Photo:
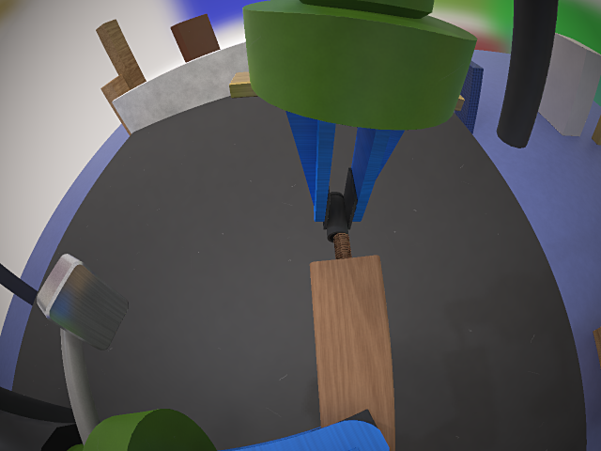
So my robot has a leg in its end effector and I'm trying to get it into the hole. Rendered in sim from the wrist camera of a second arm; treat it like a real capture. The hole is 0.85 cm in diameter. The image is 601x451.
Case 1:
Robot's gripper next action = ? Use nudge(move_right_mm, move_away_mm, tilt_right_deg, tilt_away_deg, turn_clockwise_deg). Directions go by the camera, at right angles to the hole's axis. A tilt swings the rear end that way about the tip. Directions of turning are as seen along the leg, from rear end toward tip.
nudge(-1.6, 0.7, -1, 6, 0)
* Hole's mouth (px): (338, 237)
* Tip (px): (341, 237)
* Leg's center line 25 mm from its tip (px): (346, 281)
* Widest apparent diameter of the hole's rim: 17 px
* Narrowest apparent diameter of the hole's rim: 9 px
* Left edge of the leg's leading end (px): (333, 238)
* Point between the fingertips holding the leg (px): (378, 434)
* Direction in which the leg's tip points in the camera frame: [0.00, -0.74, 0.67]
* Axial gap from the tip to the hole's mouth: 0.6 mm
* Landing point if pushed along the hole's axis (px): (341, 236)
